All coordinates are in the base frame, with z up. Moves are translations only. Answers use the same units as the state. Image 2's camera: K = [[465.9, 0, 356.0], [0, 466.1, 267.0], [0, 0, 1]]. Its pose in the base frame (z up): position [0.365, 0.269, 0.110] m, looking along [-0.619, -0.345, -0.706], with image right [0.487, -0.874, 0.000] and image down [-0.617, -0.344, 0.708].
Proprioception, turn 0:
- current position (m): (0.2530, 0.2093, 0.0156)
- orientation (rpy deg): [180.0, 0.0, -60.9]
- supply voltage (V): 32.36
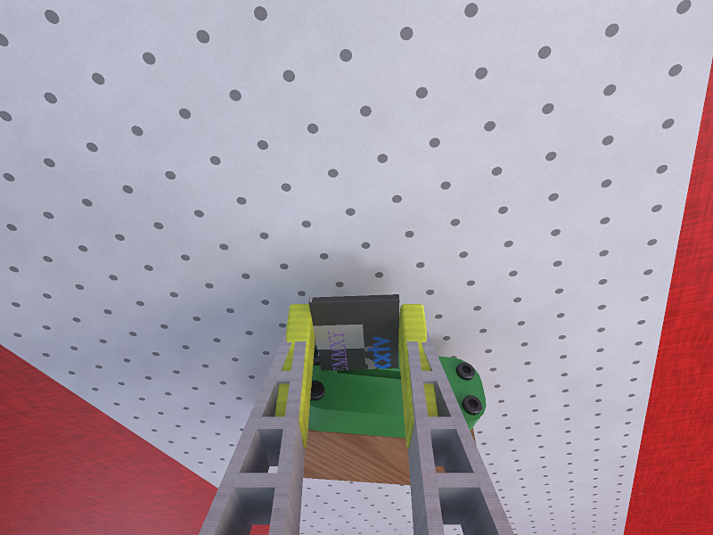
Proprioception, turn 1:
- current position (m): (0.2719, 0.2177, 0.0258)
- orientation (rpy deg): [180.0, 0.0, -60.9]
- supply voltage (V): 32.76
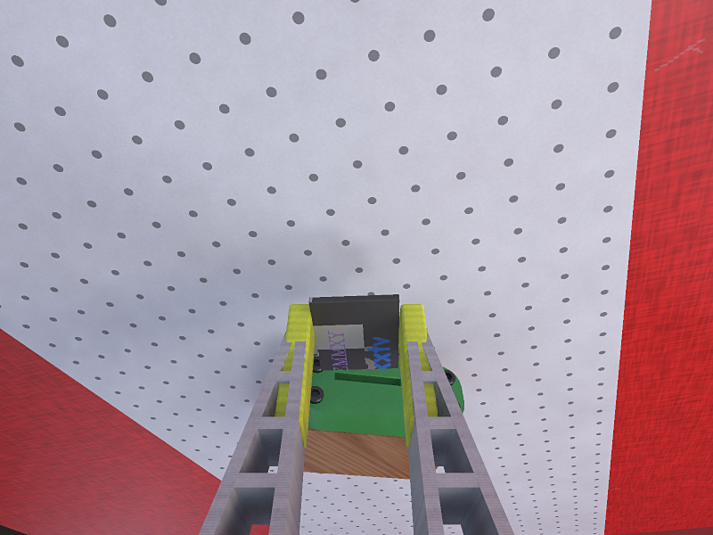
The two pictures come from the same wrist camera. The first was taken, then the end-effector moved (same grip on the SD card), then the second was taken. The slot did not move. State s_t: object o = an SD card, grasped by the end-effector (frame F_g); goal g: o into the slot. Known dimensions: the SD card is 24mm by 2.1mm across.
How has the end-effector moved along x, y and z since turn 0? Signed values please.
(0.0189, 0.0084, 0.0102)
